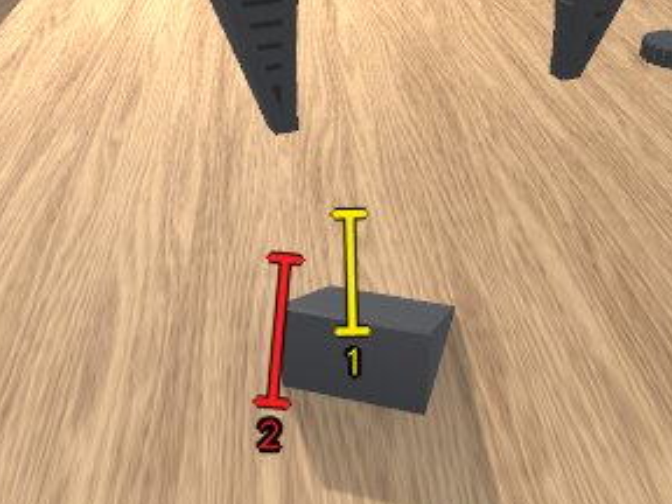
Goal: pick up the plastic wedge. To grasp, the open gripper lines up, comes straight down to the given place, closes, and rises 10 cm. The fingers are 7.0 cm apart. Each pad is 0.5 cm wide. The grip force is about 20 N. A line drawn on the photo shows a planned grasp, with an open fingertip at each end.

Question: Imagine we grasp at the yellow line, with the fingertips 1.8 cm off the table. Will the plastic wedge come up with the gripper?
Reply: No.
